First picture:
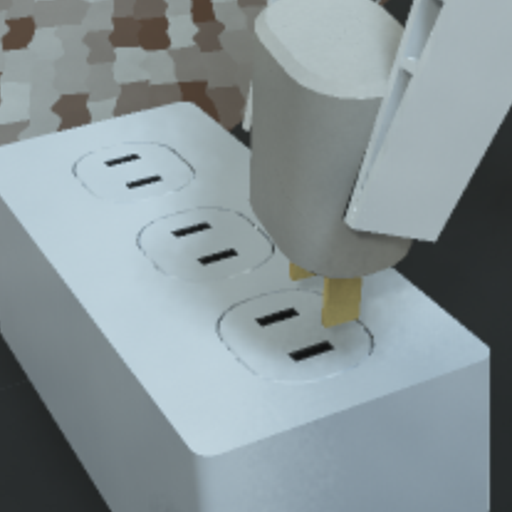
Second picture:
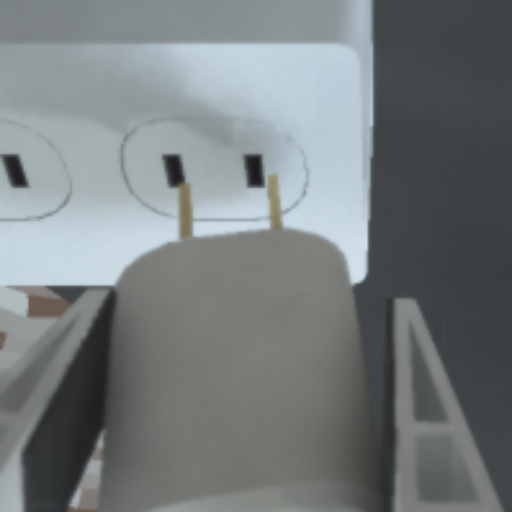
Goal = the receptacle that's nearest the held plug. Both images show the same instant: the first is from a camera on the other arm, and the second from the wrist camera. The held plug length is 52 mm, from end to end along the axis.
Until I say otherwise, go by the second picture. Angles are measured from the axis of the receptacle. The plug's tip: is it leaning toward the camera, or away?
away

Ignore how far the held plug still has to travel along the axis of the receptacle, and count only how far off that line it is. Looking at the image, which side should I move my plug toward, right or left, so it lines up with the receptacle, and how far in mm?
Left, 2.9 mm

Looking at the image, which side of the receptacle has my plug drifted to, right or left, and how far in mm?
Right, 2.9 mm

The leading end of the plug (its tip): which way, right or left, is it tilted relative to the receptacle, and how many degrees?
Left, 10.5°

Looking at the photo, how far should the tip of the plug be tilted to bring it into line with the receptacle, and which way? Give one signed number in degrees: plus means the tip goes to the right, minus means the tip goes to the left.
10.5°

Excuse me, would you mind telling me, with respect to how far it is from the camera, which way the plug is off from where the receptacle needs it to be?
Too near the camera

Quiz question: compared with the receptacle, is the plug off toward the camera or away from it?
Toward it

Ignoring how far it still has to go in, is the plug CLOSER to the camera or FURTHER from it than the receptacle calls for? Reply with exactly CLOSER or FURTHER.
CLOSER

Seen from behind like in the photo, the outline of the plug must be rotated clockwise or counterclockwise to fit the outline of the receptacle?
counterclockwise

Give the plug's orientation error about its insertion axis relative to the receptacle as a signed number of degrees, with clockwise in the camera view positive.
2.8°
